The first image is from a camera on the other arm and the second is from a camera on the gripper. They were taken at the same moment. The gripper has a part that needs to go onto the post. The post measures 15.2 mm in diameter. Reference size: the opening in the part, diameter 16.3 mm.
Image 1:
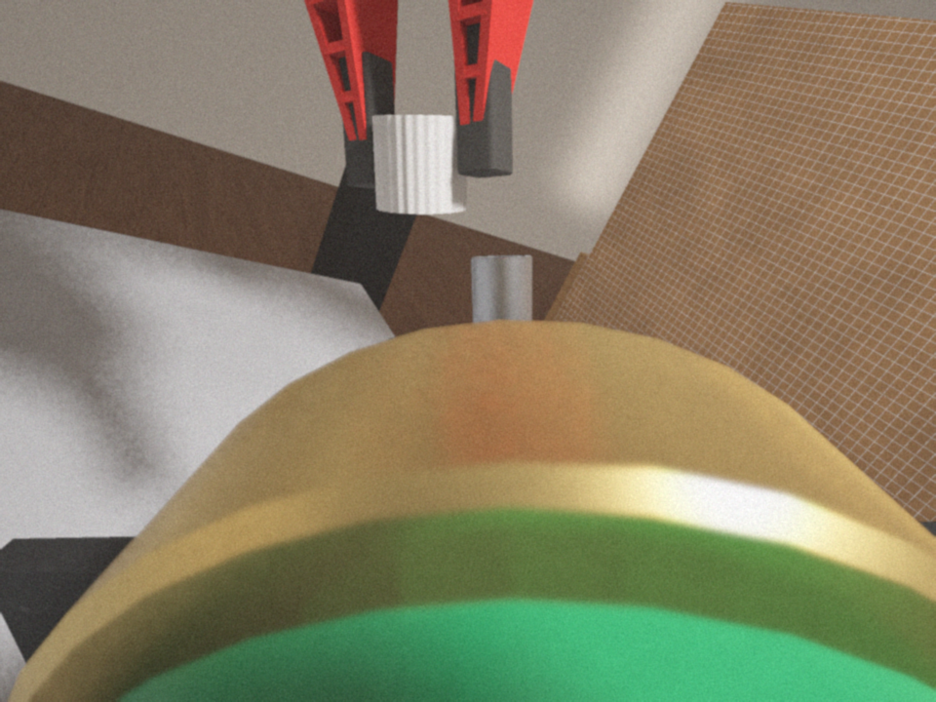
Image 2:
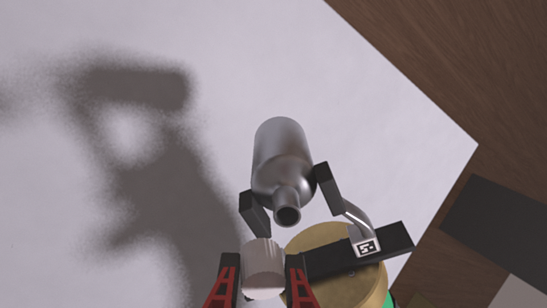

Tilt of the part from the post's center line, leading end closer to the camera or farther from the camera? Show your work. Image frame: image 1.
Leading end at x=422, y=208
10 mm back along its center line: x=421, y=163
If it were straight, that would be at x=420, y=164
The difference has a component of 1.2 px closer to the camera
At about 0.69 px/mm, that's 1.2 / 0.69 = 1.7 mm
Its rear end leans asin(1.7 / 10) = 10° that way, so its leading end points farther from the camera
Answer: farther
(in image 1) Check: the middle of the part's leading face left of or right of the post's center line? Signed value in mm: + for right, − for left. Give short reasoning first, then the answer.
Leading end at x=422, y=208, post at x=501, y=256
Gap along the axis ≈ 12.0 mm
Pushed straight on, it lands at x=424, y=259
Its miss has a component of 76.9 px left
Scale that way ≈ 4.05 px/mm
Offset = 76.9 / 4.05 = 19.0 mm
Answer: -19.0
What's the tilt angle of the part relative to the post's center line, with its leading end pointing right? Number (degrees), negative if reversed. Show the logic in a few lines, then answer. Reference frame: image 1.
Leading end at x=422, y=208
10 mm back along its center line: x=421, y=163
If it were straight, that would be at x=420, y=164
The difference has a component of 1.8 px right
At about 4.31 px/mm, that's 1.8 / 4.31 = 0.4 mm
Its rear end leans asin(0.4 / 10) = 2° that way, so its leading end points left
Answer: -2
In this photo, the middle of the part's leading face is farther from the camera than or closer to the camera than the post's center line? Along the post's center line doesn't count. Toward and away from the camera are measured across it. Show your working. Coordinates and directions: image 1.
Image 1: leading end at x=422, y=208, post at x=501, y=256
Image 2: leading end at x=259, y=252, post at x=287, y=216
Let g be the gap along the axis, d the offset away from image 1's camera, and s the offset to the right in image 1
s ≈ -19.0 mm
In image 1 it looks 11.8 mm out along the axis: 1.0 g + 0.03 d = 11.8
In image 2 it looks 16.7 mm out along the axis: 0.59 g - 0.75 d - 0.29 s = 16.7
Solving: g = 12.0 mm, d = -5.5 mm
Answer: closer
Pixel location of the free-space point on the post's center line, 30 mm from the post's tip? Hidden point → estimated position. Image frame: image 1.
x=499, y=130
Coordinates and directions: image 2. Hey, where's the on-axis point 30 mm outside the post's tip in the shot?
x=291, y=256
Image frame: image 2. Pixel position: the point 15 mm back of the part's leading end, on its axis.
x=262, y=277
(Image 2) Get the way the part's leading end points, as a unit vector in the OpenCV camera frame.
[-0.13, -0.54, 0.83]
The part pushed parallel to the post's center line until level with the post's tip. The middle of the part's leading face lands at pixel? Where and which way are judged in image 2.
x=260, y=237
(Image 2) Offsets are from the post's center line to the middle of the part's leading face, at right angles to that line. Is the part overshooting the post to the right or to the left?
left
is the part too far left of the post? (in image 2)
yes
